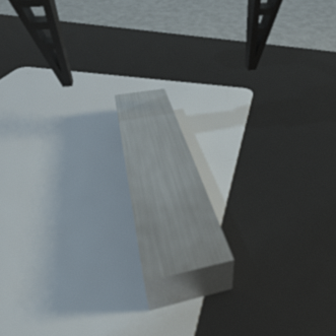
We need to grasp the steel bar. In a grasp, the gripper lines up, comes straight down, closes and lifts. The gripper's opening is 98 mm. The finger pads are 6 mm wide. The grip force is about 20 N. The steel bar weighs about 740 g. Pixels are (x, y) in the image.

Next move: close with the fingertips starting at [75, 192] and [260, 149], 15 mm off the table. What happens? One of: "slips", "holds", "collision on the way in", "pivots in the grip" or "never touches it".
holds
